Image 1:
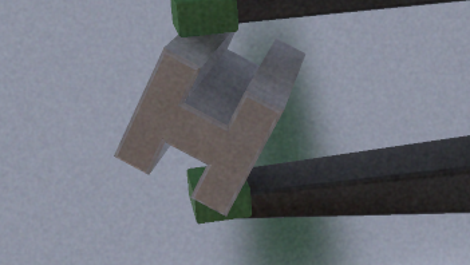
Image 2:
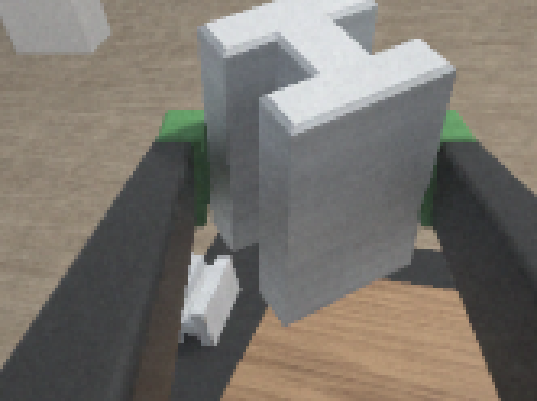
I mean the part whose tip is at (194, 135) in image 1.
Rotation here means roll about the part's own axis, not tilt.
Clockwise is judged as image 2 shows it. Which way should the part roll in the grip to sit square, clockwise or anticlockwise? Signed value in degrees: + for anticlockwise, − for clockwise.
-30
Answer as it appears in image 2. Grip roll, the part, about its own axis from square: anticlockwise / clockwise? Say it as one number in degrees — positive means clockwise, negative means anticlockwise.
-30
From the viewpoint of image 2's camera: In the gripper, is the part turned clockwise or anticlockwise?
anticlockwise
